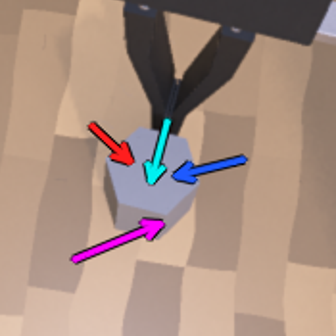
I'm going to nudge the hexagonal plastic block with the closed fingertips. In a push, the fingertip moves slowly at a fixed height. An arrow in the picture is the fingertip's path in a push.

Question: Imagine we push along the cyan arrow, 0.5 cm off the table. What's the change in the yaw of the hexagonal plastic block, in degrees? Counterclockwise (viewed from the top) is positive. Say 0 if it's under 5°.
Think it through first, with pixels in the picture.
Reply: The push goes from (167, 121) to (151, 180).
In the picture, it goes mostly down.
The center of mass is at (149, 185). Projected to the push's height, it's at (147, 195).
The push's line passes through the center of mass.
Pushing down, through the center of mass, slides it with almost no turn.
Answer: 0
